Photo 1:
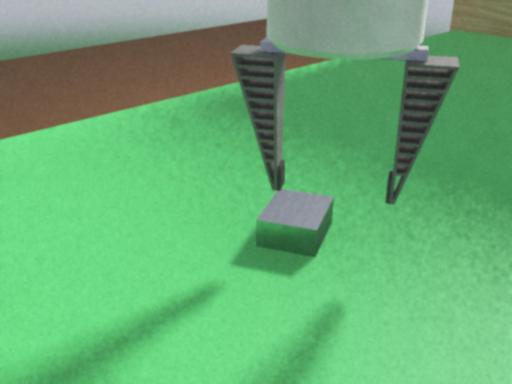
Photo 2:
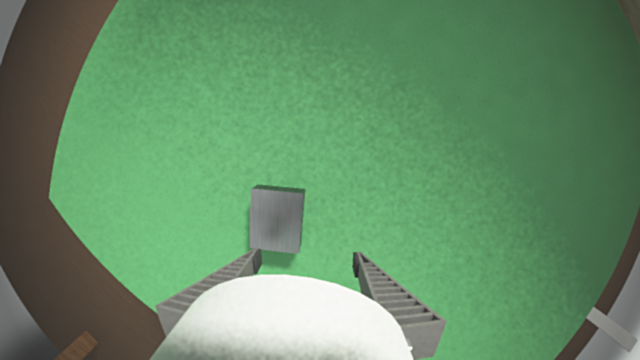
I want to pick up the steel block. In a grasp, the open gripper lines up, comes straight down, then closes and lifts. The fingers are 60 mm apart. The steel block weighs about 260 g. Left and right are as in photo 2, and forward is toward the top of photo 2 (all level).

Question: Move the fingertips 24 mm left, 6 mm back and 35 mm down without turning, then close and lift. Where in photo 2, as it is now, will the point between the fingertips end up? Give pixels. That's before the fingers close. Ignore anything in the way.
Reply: (279, 245)

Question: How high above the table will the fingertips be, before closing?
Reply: 6 mm

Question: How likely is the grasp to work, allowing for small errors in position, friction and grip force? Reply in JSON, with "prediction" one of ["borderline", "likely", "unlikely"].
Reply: {"prediction": "likely"}
